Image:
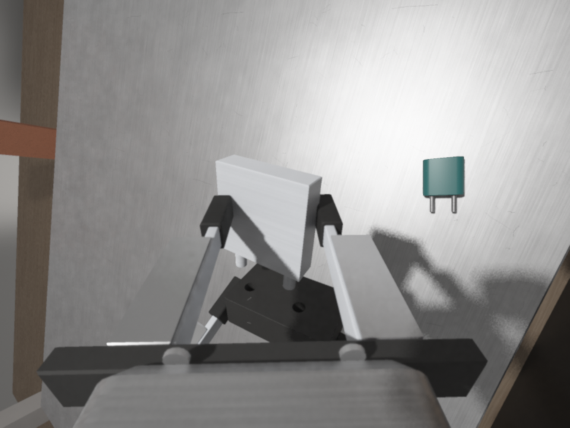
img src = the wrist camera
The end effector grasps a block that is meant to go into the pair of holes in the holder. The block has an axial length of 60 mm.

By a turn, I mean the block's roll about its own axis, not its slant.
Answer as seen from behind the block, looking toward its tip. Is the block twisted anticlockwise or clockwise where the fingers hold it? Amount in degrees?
Clockwise, 32°
